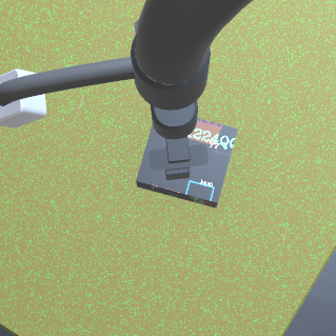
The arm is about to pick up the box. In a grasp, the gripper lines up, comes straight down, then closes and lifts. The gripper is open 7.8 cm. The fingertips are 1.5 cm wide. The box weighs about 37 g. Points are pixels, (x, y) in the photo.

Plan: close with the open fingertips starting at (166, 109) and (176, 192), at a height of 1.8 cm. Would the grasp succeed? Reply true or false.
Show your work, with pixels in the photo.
Way in: a finger hits the box at (186, 190).
Answer: false
